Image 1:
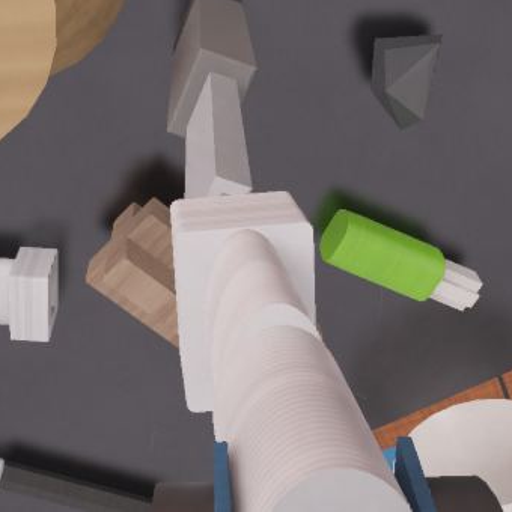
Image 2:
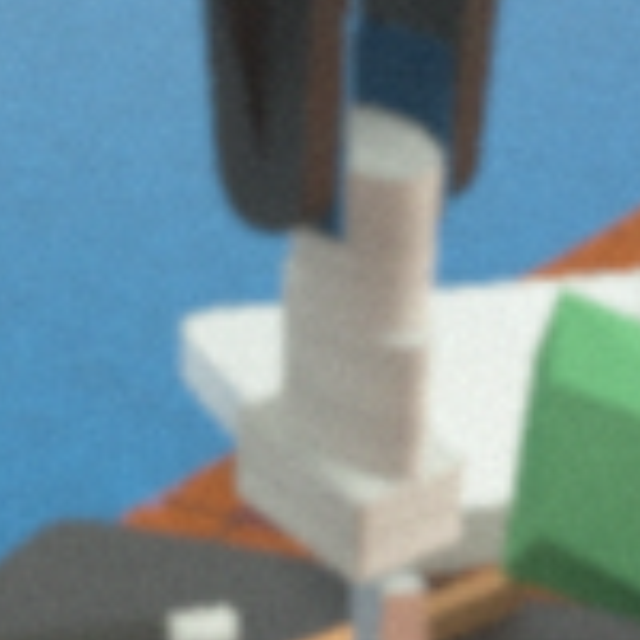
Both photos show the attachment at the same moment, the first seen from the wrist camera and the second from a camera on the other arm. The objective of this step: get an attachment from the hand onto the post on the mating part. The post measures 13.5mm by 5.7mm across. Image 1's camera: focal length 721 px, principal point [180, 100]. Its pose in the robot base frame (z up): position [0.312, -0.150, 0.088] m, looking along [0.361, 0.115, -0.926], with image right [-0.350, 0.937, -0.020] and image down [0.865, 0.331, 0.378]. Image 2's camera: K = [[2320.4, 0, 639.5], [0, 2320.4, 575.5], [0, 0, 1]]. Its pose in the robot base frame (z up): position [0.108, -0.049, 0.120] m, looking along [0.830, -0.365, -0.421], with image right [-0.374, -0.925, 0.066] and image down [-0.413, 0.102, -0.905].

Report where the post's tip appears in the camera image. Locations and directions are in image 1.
[217, 224]
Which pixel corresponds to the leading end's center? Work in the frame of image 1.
[234, 277]
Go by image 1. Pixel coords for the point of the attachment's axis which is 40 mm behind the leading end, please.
[299, 472]
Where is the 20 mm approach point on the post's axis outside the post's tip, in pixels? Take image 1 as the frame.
[222, 313]
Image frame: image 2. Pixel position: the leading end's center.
[346, 514]
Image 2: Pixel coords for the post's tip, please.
[389, 559]
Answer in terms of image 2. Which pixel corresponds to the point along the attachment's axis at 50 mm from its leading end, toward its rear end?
[366, 157]
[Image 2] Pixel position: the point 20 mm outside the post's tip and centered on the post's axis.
[393, 411]
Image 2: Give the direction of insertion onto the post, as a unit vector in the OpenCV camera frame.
[-0.07, 0.90, 0.42]
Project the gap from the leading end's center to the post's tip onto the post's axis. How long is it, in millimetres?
5 mm
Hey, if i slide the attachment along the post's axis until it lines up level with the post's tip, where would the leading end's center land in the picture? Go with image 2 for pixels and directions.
[346, 547]
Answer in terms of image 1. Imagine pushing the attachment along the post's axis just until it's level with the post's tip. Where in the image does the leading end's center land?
[233, 258]
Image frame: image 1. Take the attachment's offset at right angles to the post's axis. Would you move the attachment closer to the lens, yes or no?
Yes
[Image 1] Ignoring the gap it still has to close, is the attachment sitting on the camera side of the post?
No
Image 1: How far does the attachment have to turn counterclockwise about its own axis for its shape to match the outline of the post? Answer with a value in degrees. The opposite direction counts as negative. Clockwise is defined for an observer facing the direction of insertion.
-24
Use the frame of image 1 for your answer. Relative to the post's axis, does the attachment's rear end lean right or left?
right
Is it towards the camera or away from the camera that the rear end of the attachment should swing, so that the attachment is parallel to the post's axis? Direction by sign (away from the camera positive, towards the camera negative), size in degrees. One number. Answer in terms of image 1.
+10
